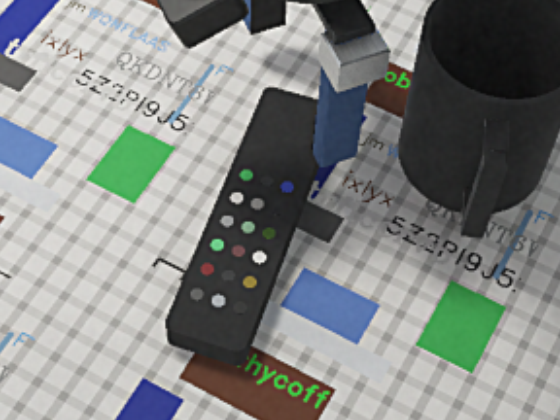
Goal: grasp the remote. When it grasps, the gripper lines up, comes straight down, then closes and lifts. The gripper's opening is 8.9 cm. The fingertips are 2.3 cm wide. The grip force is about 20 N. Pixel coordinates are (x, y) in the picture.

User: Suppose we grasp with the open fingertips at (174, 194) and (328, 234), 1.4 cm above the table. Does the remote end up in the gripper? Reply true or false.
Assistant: true
